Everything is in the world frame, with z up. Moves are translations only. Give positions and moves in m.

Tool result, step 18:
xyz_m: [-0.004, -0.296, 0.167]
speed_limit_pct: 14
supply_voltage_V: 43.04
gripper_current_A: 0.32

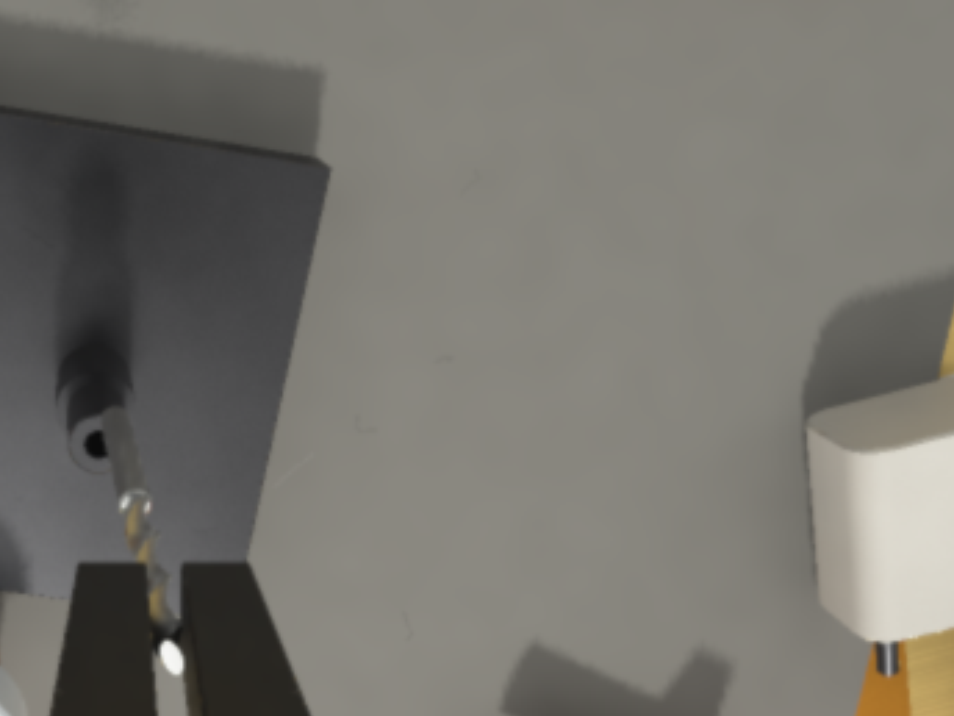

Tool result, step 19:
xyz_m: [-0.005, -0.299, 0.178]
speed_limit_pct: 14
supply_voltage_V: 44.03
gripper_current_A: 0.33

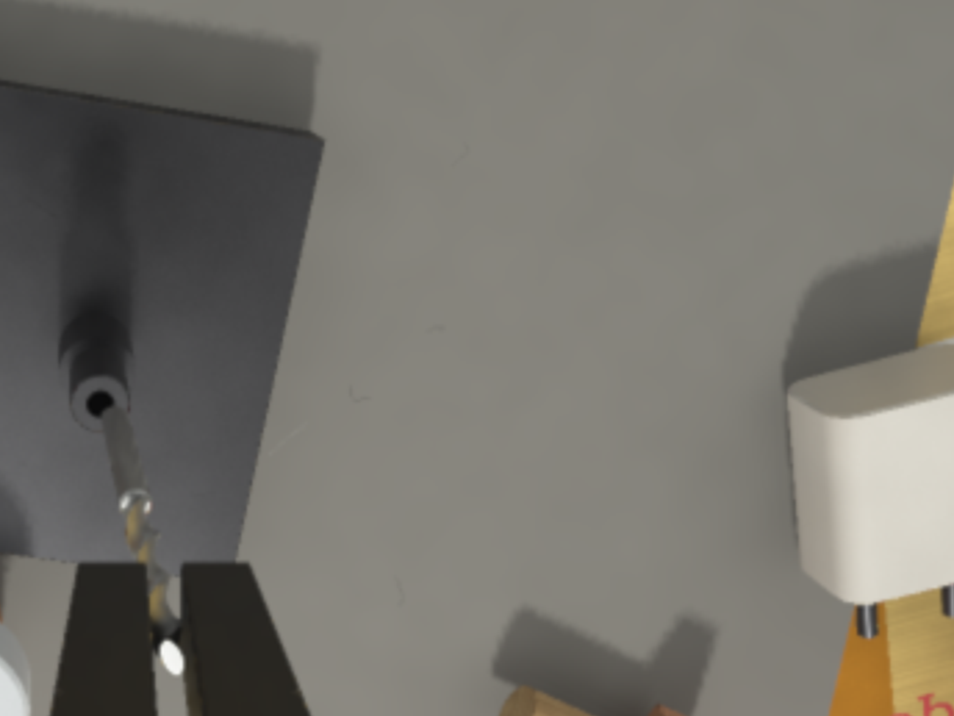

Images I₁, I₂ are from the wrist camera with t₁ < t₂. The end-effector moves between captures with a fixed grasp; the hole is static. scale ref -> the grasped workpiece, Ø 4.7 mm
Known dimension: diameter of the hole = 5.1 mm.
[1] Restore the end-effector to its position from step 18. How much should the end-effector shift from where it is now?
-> [0.001, 0.003, -0.011]

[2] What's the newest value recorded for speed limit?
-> 14%
